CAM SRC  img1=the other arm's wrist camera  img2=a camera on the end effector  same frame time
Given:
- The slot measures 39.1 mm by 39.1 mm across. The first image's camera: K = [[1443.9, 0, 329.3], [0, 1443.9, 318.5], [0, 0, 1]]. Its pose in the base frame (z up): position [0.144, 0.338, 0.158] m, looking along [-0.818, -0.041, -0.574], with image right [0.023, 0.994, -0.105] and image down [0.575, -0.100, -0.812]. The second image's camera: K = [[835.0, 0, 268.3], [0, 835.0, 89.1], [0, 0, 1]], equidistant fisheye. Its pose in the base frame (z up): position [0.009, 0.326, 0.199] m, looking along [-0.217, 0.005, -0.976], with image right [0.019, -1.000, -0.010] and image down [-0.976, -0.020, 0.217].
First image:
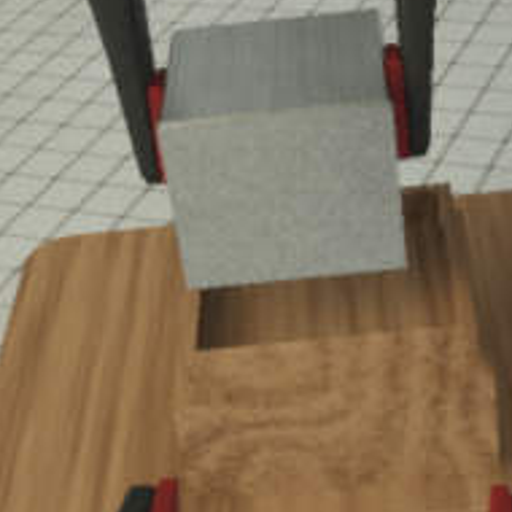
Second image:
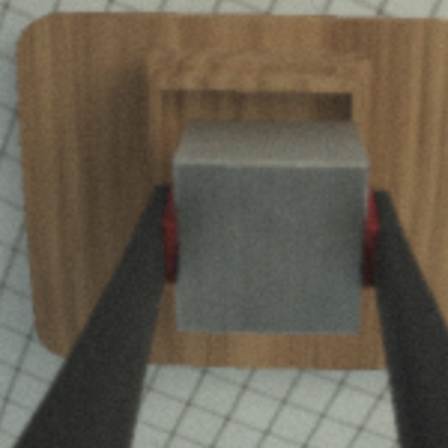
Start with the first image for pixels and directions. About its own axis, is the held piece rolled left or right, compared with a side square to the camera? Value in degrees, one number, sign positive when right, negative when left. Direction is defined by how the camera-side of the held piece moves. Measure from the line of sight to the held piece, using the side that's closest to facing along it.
-4
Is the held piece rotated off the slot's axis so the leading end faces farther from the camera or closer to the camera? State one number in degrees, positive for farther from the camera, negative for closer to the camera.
0
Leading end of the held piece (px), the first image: x=296, y=224
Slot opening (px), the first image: x=324, y=265
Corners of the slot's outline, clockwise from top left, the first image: x=206, y=214, x=437, y=190, x=459, y=324, x=194, y=351
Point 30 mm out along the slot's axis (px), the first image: x=301, y=94
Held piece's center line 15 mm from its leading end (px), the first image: x=285, y=139
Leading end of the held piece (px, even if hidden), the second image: x=271, y=197
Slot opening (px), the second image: x=255, y=182
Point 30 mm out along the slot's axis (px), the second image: x=250, y=238
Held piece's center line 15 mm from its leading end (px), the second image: x=270, y=225
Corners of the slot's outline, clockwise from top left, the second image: x=160, y=88, x=353, y=92, x=344, y=269, x=163, y=265
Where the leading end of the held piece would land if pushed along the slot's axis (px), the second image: x=271, y=184
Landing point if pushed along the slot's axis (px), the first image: x=302, y=266
